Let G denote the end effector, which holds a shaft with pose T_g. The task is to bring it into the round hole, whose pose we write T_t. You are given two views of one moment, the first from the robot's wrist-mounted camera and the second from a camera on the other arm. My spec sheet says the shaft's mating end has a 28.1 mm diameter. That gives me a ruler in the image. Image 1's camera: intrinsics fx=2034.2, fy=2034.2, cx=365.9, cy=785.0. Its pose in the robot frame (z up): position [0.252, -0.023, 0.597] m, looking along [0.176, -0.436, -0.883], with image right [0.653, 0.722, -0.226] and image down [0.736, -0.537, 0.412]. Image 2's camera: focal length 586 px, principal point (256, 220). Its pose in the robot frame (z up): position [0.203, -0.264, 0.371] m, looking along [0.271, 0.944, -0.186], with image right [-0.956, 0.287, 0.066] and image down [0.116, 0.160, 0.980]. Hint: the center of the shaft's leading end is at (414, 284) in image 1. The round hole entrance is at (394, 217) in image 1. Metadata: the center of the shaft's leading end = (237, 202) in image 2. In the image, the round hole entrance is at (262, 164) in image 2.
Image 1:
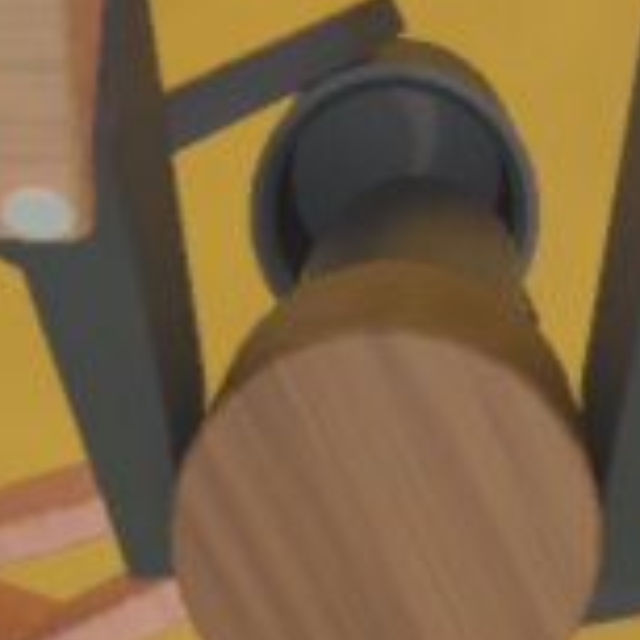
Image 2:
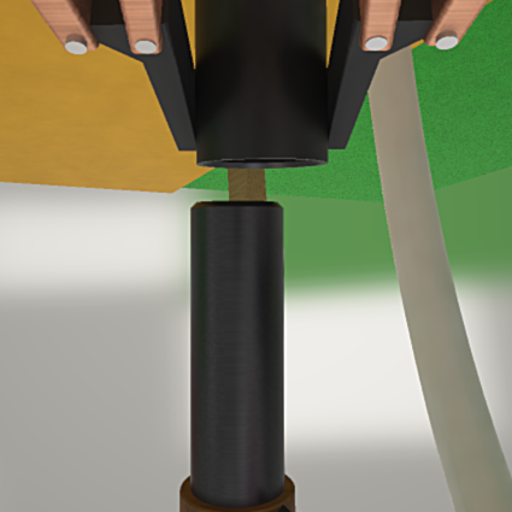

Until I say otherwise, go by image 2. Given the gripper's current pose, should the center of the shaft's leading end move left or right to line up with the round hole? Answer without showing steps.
right

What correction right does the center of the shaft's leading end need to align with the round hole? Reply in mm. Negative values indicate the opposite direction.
7.6

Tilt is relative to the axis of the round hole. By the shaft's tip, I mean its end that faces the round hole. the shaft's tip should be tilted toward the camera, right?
yes

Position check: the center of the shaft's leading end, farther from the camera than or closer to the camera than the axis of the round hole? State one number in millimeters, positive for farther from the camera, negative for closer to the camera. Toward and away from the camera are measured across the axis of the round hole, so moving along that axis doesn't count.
-0.5
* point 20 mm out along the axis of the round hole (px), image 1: (392, 237)
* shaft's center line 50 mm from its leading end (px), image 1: (405, 367)
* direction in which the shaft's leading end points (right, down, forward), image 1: [0.04, -0.41, 0.91]
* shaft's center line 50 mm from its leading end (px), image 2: (237, 369)
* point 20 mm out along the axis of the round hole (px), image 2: (262, 230)
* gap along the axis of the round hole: 11.4 mm
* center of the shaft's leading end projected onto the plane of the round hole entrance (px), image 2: (236, 164)
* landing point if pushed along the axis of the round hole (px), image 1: (414, 270)
